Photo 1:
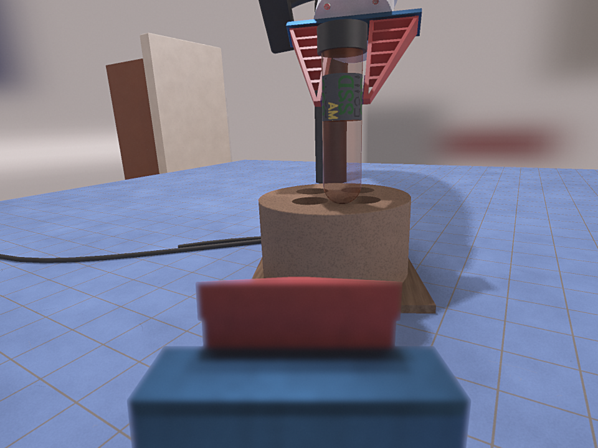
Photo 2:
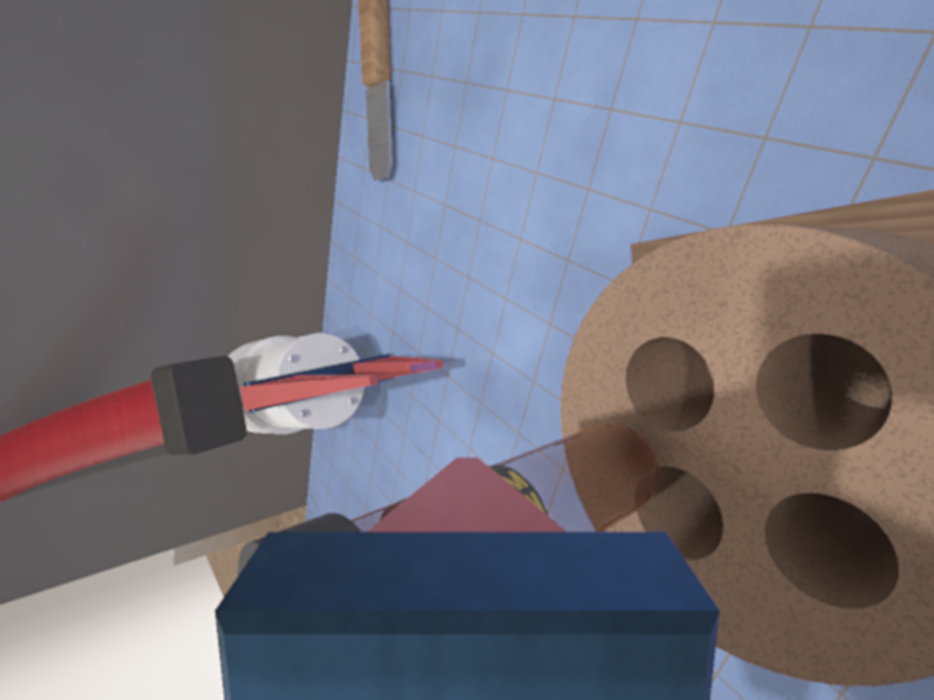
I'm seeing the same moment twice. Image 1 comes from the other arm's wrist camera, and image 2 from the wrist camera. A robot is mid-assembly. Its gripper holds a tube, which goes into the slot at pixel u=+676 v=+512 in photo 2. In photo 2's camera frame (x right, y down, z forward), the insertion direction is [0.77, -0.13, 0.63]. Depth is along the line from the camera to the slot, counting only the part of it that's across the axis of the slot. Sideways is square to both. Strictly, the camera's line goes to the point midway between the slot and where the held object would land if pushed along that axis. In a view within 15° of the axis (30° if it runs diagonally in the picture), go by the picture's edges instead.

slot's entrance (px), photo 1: (361, 199)
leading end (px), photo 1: (342, 203)
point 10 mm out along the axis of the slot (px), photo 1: (361, 185)
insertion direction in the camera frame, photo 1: [0.04, 0.96, 0.27]
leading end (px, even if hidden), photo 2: (634, 457)
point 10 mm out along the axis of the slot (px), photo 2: (656, 524)
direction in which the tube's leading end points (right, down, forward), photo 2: [0.74, -0.13, 0.66]
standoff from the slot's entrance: 0.3 mm
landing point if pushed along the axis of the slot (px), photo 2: (635, 457)
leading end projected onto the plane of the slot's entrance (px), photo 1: (342, 203)

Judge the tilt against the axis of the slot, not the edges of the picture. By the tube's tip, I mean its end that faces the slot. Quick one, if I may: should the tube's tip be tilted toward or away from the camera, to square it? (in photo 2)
Toward

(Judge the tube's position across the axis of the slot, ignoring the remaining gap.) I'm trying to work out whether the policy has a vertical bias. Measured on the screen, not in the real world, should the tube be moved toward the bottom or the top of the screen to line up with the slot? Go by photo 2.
Bottom

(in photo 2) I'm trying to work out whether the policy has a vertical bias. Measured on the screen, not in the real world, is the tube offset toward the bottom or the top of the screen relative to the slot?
Top

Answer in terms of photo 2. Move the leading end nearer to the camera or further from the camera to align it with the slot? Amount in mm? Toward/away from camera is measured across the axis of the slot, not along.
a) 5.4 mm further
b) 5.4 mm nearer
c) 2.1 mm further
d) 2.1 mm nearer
d

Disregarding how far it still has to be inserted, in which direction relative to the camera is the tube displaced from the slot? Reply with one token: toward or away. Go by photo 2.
away

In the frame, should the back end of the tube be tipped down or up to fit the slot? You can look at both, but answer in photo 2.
up

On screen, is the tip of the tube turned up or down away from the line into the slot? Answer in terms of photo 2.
up
